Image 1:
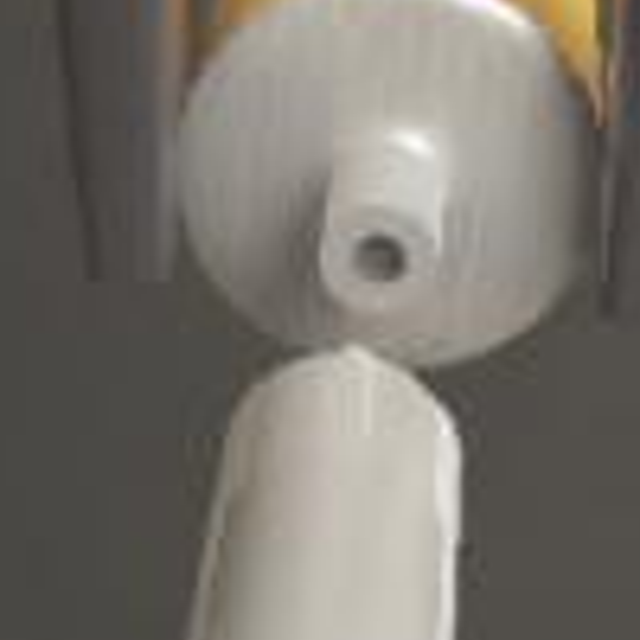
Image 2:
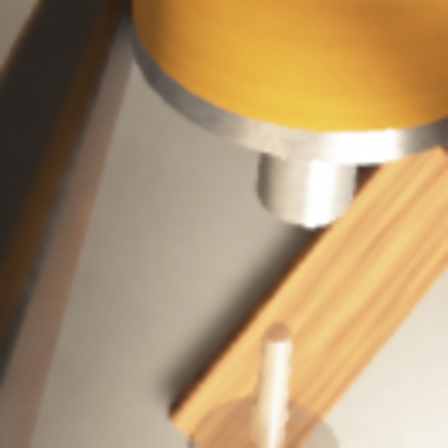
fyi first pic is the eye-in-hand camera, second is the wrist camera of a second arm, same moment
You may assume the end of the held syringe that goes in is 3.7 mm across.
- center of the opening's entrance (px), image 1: [379, 259]
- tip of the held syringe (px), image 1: [353, 361]
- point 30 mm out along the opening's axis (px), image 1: [360, 433]
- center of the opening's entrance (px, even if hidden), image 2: [304, 191]
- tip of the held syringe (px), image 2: [278, 332]
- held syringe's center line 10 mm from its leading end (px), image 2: [269, 412]
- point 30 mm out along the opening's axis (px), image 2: [278, 437]
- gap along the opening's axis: 17.5 mm
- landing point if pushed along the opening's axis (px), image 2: [293, 186]
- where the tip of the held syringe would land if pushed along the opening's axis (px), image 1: [365, 265]

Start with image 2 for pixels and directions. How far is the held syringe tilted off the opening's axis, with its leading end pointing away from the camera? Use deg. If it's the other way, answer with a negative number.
0

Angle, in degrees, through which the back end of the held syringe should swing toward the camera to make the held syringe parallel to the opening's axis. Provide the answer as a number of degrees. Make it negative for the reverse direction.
0

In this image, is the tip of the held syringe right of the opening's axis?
no
